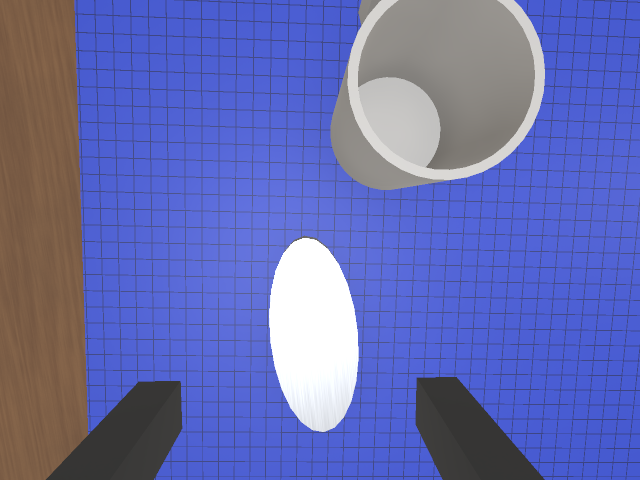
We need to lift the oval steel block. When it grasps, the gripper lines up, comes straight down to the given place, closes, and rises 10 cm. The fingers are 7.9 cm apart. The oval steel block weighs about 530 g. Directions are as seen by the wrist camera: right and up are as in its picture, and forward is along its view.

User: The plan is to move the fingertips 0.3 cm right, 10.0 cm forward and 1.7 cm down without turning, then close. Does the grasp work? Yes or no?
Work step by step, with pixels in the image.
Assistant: Open fingertips: (247, 360) and (378, 359)
Their height above the table: 0.9 cm
Way in: clear.
The fingers overlap it by 0.6 cm from their tips.
Width at the pads: 5.0 cm
Once gripped, the pads press on it about 5° from head-on.
Weight: about 530 g
Center of mass: (314, 333), 1.6 cm horizontally from the middle of where it's gripped
The pads can hold that.
Answer: Yes

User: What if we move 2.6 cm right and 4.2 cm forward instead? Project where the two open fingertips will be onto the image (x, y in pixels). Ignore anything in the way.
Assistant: (275, 362) and (449, 360)

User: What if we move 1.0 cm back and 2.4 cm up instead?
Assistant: (171, 337) and (422, 335)

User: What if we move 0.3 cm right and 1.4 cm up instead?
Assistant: (192, 361) and (424, 358)

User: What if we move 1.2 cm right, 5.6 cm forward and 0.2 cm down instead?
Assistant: (248, 357) and (409, 355)

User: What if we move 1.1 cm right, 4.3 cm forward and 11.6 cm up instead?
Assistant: (241, 104) and (415, 105)

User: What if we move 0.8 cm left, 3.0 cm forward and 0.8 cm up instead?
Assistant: (190, 352) and (379, 350)

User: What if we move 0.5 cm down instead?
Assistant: (183, 417) and (414, 413)
